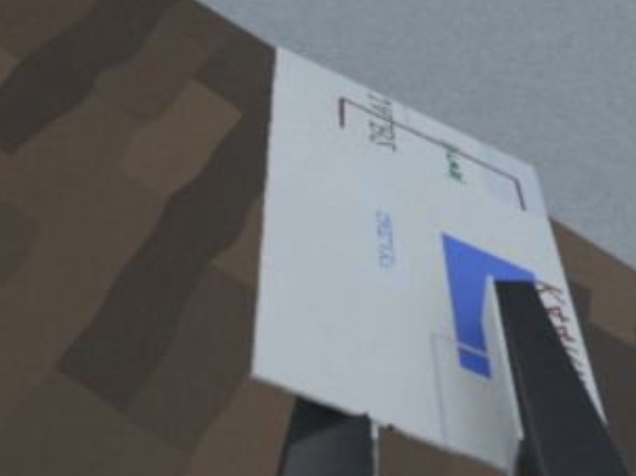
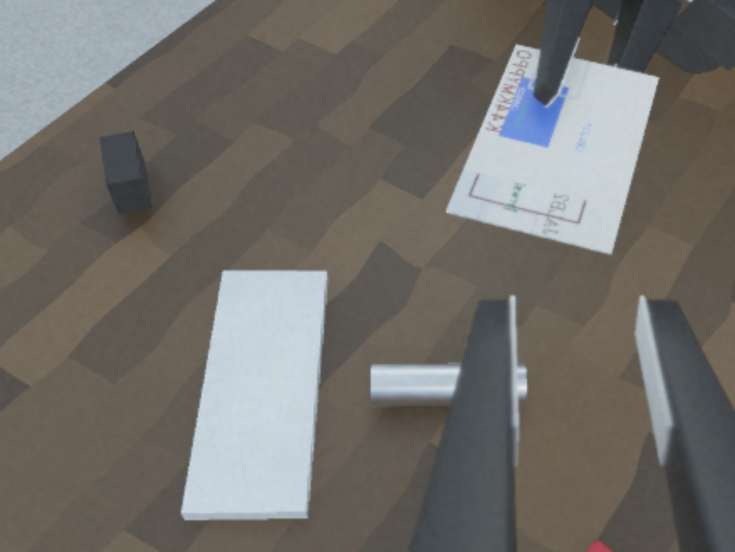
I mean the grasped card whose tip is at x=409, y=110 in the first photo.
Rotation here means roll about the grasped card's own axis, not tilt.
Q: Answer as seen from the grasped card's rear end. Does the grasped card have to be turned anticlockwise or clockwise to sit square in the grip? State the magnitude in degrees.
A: Anticlockwise, 27°
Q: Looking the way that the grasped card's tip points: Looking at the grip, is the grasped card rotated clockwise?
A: Yes
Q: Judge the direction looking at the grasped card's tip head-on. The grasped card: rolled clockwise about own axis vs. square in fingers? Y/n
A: No
